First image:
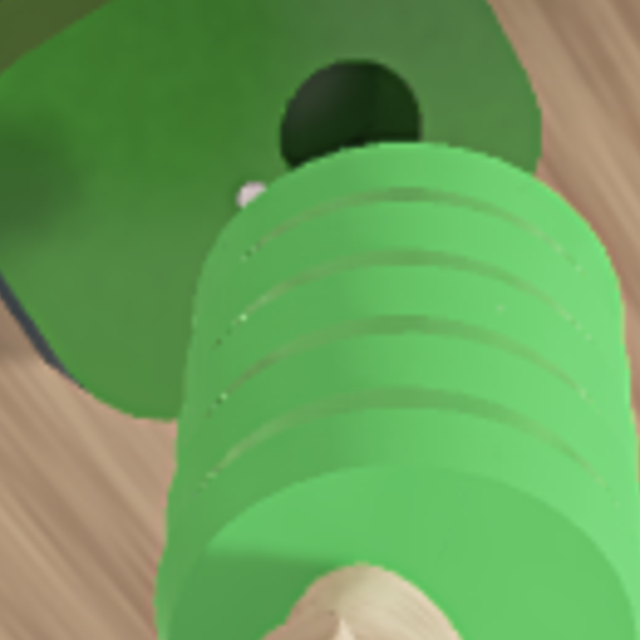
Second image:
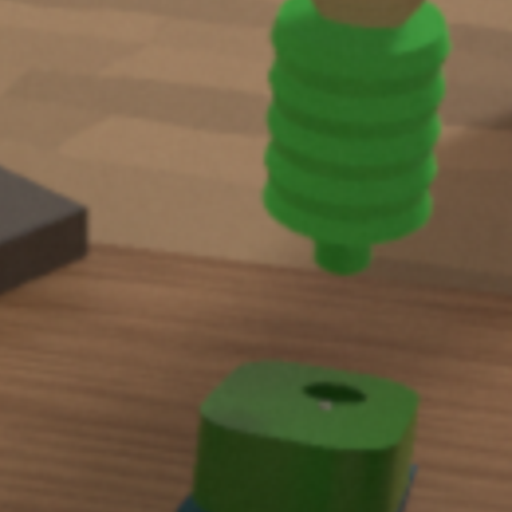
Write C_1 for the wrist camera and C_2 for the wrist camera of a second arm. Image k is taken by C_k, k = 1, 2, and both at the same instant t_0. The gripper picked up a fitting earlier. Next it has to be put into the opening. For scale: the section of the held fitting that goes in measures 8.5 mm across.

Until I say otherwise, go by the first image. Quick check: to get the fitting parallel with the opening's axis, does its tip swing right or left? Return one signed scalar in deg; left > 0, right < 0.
17
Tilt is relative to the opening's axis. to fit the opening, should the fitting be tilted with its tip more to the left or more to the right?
left
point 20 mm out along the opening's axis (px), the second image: (350, 262)
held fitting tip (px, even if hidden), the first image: (409, 238)
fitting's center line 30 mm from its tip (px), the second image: (357, 74)
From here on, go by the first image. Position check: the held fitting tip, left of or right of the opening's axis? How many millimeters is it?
left, 2.4 mm
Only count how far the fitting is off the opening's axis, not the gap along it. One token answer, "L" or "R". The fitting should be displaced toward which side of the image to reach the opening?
R
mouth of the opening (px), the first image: (351, 132)
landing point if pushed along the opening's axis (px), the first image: (317, 138)
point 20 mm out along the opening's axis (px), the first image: (444, 227)
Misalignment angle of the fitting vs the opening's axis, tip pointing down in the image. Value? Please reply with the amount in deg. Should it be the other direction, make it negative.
-11
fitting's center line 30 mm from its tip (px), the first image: (405, 546)
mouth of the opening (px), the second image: (334, 393)
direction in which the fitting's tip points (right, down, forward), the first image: [-0.01, -0.56, 0.83]
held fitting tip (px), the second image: (341, 259)
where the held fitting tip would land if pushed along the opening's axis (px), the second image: (325, 395)
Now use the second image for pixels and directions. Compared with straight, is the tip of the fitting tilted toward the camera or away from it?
The tip is tilted 21° away from the camera.
